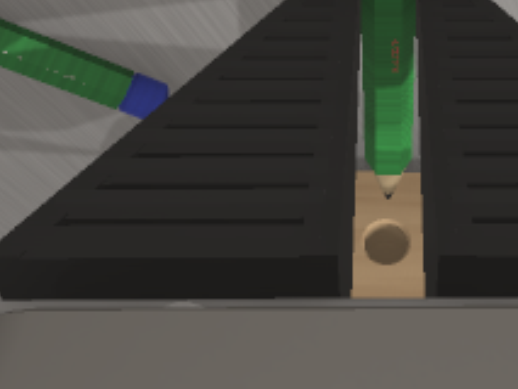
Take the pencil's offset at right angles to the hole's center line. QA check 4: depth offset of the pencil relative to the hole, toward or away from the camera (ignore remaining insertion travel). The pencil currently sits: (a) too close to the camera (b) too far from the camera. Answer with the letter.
a
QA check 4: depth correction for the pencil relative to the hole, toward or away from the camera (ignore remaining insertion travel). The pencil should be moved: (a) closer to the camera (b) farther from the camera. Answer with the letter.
b
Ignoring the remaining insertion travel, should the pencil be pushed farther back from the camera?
Yes.
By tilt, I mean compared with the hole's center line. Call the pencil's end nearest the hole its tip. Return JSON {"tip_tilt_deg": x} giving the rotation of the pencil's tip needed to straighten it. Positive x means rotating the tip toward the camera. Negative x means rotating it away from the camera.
{"tip_tilt_deg": -5}
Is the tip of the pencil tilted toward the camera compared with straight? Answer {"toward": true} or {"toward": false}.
{"toward": true}
